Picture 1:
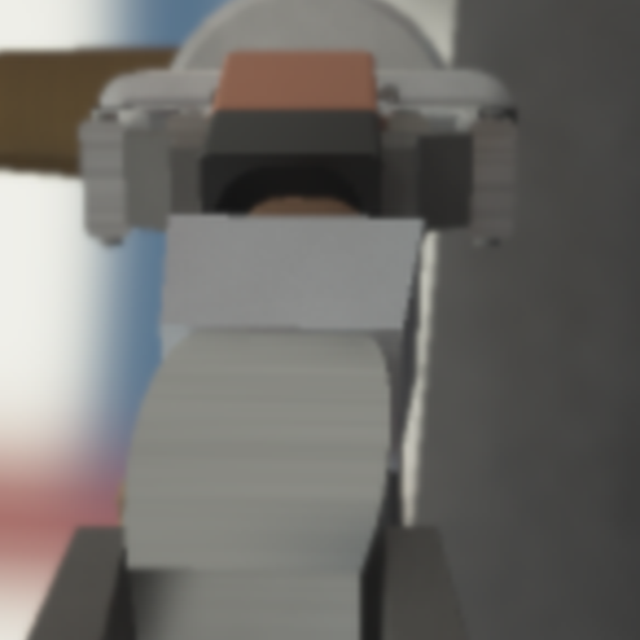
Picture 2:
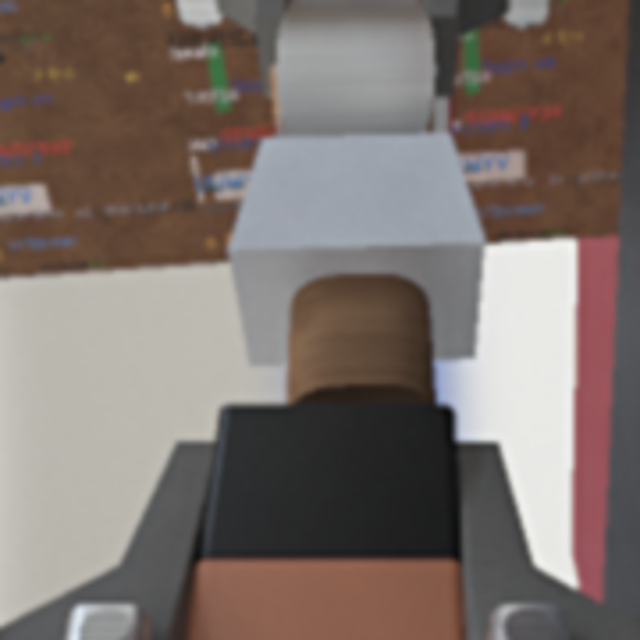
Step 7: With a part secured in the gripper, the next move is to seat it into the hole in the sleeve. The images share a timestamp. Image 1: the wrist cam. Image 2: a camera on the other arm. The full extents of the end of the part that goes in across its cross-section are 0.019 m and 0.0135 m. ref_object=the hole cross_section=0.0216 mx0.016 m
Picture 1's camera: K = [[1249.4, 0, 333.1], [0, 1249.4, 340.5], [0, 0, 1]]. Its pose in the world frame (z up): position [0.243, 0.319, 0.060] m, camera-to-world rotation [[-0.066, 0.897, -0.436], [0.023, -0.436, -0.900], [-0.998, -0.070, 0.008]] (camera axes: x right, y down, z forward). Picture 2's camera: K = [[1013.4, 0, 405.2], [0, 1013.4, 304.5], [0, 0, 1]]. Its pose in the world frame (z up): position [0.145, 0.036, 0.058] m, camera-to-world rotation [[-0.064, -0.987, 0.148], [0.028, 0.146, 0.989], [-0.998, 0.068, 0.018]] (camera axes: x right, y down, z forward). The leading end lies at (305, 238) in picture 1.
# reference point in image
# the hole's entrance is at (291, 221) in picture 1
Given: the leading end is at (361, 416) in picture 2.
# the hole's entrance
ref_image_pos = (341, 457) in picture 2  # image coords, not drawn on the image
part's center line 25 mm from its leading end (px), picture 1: (293, 324)
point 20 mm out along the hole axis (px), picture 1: (286, 283)
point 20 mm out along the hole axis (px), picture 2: (347, 330)
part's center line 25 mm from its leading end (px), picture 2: (359, 270)
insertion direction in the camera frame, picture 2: [0.00, 0.74, -0.67]
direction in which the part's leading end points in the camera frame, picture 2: [0.04, 0.74, -0.67]
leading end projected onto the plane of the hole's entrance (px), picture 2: (360, 457)
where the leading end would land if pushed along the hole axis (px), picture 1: (306, 221)
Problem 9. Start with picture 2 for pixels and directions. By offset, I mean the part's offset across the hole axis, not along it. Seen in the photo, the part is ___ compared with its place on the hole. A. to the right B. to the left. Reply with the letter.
A
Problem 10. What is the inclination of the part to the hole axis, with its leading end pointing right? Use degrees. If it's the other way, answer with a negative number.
+2
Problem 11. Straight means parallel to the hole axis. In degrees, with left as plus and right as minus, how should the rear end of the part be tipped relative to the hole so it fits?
-2°
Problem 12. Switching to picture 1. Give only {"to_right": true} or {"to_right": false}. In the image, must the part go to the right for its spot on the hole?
{"to_right": false}
